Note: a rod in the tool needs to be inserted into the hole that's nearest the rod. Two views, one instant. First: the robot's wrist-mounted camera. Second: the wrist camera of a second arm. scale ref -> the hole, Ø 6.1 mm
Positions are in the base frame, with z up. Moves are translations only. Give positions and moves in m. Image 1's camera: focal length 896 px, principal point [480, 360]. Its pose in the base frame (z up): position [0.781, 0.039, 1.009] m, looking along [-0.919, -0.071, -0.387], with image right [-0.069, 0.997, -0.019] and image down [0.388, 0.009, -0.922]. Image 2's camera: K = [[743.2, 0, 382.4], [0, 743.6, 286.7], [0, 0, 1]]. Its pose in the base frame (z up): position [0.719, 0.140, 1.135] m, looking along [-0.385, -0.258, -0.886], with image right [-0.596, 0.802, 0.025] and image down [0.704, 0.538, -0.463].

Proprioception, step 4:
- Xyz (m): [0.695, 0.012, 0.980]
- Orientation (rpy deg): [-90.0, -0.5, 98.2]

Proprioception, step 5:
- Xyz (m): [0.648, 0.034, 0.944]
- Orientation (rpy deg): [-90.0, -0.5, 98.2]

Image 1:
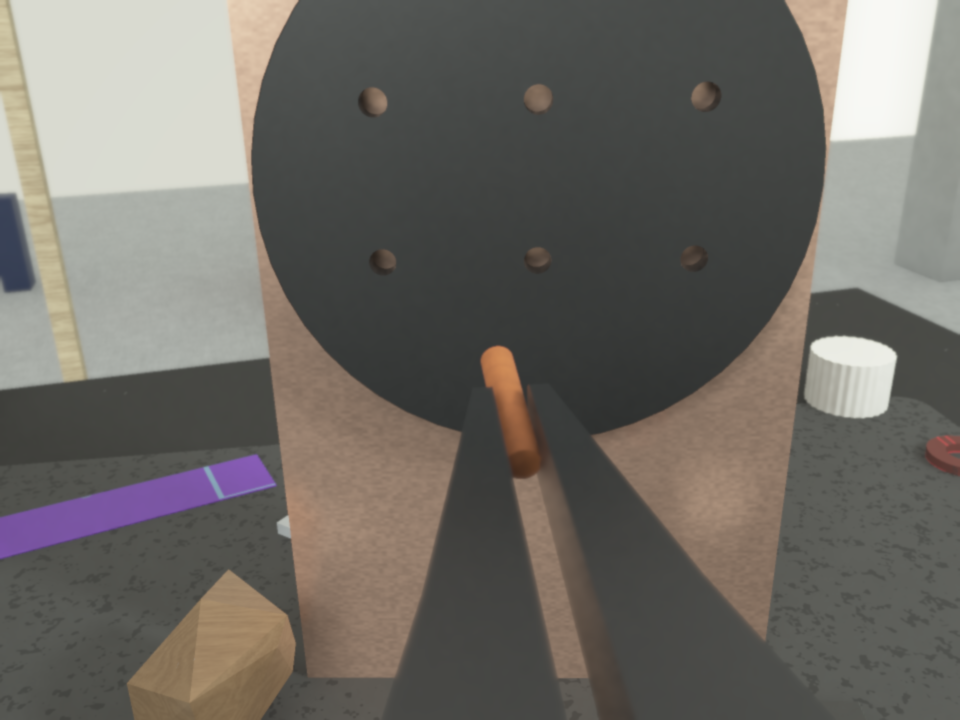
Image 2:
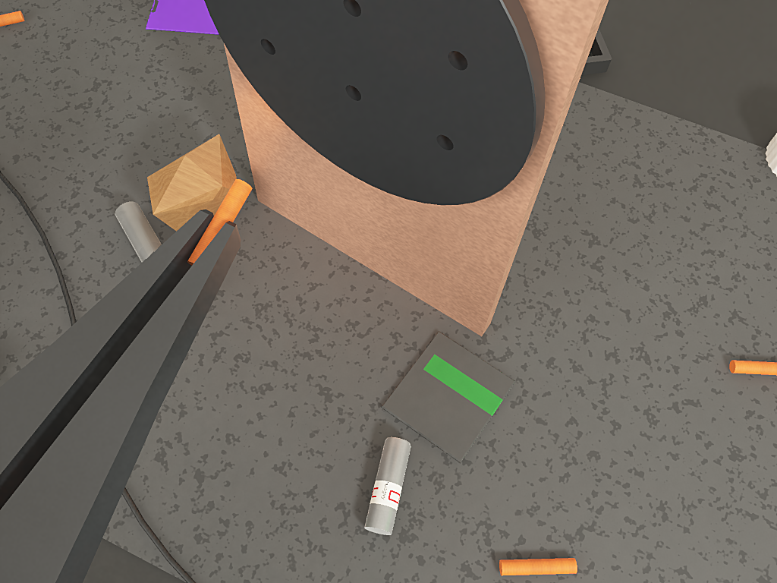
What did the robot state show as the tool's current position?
[0.648, 0.034, 0.944]

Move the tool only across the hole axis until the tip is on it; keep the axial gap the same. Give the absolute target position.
[0.648, 0.043, 0.949]

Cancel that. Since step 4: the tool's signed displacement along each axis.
[-0.047, 0.022, -0.036]

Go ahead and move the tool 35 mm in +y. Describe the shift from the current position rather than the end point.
[0.000, 0.035, 0.000]

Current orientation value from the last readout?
[-90.0, -0.5, 98.2]
